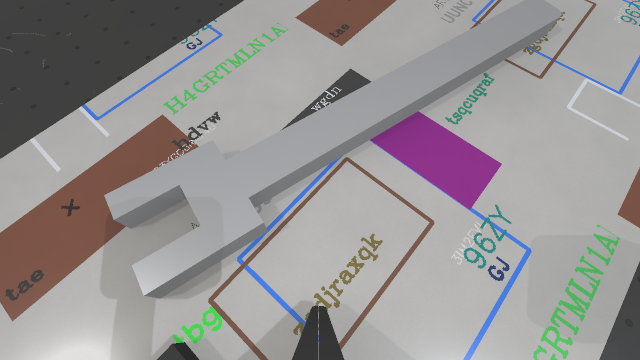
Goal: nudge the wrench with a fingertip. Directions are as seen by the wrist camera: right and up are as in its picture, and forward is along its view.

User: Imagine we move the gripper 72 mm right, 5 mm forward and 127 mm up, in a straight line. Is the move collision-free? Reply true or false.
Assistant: true

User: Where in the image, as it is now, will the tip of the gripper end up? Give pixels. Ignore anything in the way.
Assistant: [491, 1]

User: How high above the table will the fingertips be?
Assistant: 60 mm

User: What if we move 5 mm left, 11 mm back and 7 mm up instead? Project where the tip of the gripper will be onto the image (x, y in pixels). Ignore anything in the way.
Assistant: [304, 305]

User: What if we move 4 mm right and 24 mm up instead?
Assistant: [328, 251]
